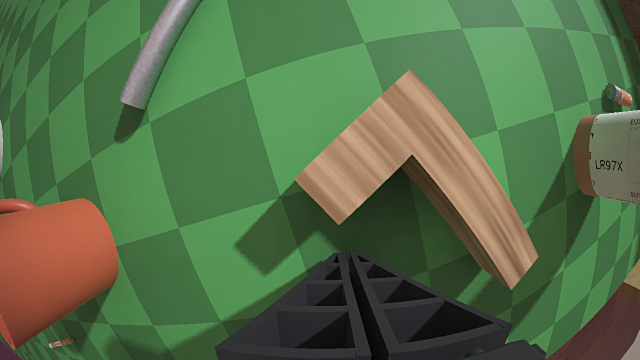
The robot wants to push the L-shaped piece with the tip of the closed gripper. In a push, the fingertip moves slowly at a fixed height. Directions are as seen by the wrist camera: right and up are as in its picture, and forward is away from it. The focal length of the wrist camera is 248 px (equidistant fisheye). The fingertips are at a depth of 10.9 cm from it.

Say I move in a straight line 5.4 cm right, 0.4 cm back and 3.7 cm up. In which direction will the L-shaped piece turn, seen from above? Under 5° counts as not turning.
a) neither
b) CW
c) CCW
c

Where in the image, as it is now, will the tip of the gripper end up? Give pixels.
(460, 188)

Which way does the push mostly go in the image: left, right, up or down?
right

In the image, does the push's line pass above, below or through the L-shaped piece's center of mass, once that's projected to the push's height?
Below it
